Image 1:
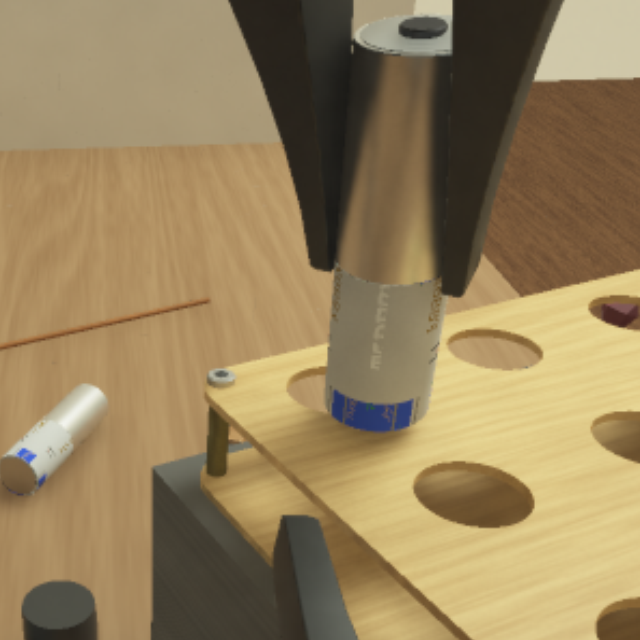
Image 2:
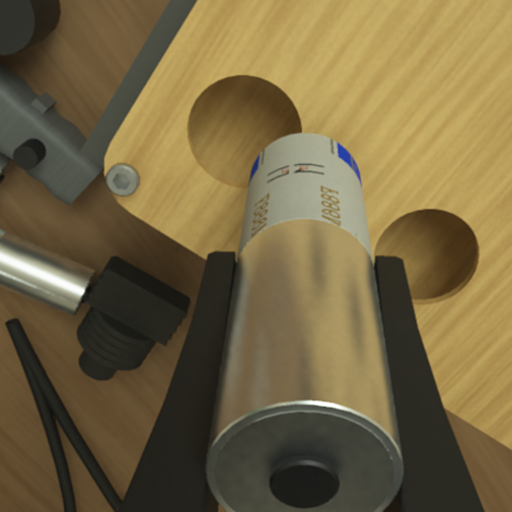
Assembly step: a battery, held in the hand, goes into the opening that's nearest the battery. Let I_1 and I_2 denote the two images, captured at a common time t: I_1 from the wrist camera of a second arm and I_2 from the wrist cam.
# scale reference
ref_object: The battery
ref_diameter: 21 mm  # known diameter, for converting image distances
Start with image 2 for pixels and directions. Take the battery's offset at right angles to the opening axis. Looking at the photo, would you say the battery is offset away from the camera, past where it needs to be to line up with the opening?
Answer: Yes

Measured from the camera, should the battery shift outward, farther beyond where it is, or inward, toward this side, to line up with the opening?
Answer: Inward

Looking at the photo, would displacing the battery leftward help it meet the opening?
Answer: Yes

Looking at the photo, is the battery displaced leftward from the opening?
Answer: No

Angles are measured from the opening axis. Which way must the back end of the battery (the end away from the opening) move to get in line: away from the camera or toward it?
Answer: Toward it
